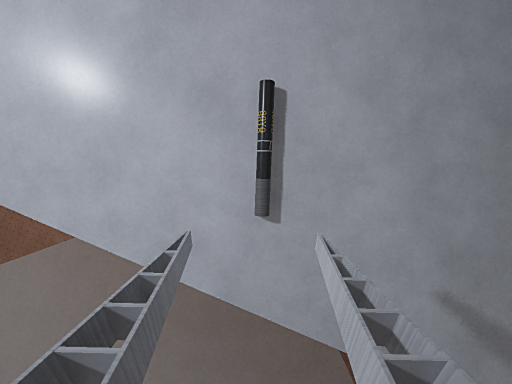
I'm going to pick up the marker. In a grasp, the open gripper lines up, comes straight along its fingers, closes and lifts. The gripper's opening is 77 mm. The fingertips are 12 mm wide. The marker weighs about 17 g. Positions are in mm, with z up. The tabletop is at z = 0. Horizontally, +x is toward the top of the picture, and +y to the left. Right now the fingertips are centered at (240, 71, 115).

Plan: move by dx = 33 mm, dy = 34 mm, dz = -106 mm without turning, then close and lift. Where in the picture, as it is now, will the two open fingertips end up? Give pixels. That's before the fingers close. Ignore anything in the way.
(187, 179) and (258, 180)

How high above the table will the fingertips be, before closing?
9 mm

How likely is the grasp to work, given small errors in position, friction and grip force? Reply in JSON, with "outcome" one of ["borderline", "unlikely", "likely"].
{"outcome": "unlikely"}
